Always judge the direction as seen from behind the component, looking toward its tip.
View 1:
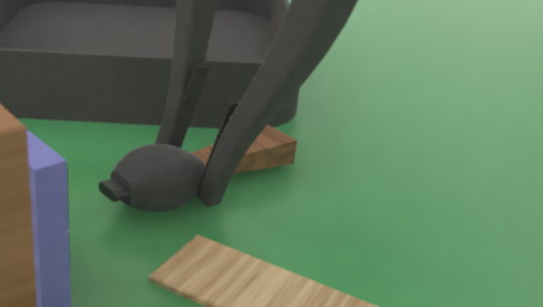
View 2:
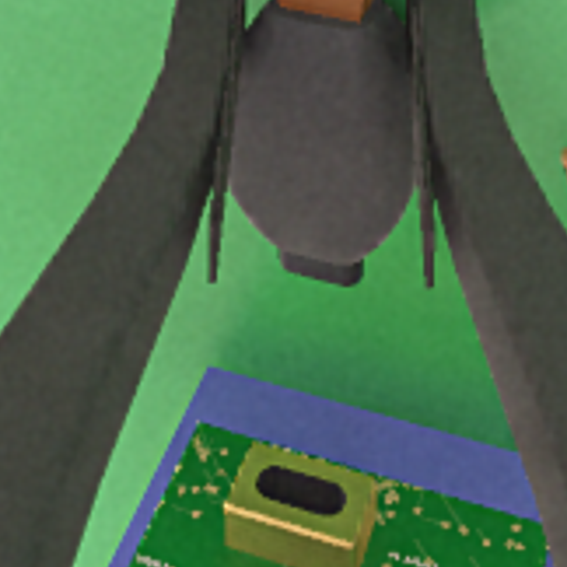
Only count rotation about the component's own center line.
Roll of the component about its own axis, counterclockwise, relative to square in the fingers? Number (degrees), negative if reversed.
-18
